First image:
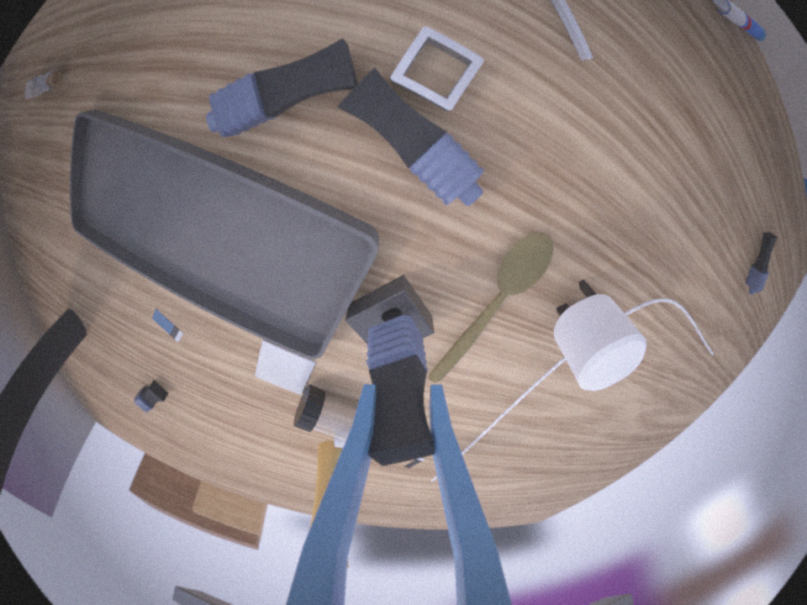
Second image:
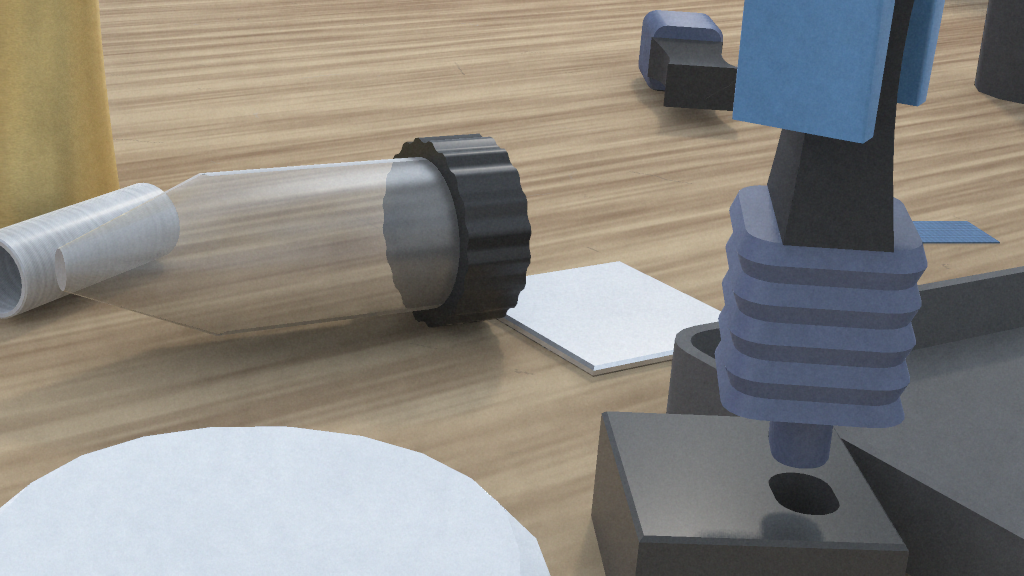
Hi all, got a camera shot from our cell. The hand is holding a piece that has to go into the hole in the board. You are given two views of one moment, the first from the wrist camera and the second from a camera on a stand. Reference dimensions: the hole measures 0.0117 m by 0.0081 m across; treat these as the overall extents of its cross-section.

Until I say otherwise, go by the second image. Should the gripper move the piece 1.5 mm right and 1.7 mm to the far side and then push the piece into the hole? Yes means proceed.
No. Tilt the piece's back end 3° to the far side, pivoting on its tip. Twist it 8° counterclockwise, as seen from its back end. Then make that move, and guide it straight in.

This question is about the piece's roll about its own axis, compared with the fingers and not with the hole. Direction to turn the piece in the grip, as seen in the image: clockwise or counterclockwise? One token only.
clockwise

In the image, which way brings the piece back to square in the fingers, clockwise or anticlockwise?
clockwise

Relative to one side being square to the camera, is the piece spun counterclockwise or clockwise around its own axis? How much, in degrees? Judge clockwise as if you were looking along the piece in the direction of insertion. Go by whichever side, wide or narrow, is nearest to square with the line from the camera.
Counterclockwise, 9°
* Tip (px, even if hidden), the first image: x=395, y=325
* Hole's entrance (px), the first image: x=391, y=315
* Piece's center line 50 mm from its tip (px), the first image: x=400, y=408
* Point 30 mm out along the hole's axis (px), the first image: x=390, y=356
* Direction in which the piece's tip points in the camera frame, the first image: [-0.07, -0.56, 0.82]
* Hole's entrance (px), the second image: x=803, y=493
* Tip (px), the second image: x=797, y=449
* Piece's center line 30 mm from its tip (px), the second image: x=826, y=222
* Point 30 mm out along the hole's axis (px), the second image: x=837, y=270
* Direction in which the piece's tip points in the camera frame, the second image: [-0.05, 0.93, 0.37]
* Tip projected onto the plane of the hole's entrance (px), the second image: x=790, y=497
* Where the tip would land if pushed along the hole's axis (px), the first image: x=395, y=317
